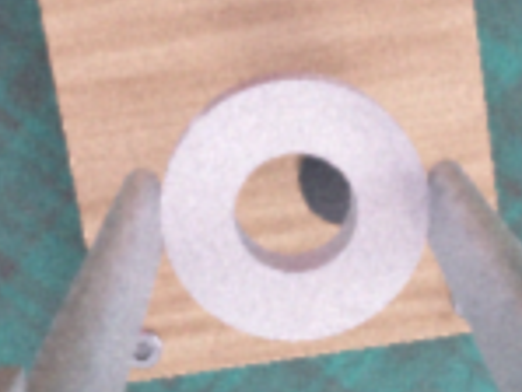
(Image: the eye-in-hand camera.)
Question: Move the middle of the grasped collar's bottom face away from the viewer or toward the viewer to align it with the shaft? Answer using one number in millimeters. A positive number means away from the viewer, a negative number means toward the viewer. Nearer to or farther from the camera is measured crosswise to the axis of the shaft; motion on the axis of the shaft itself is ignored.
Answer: 0
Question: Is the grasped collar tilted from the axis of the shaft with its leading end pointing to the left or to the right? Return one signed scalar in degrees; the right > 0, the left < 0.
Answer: -2
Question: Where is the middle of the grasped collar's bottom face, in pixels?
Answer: [292, 197]
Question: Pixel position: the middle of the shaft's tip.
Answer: [348, 178]
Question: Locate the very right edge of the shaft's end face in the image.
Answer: [398, 168]
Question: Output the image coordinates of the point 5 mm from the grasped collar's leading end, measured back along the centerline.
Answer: [294, 208]
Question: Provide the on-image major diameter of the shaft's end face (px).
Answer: 101
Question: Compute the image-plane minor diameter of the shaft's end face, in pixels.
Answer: 97
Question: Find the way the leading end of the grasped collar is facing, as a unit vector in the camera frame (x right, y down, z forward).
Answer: [-0.04, -0.19, 0.98]
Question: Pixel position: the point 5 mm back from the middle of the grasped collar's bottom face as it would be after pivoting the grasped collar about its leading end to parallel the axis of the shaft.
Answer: [293, 208]
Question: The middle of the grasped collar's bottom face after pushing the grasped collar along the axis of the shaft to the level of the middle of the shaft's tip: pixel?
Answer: [291, 193]
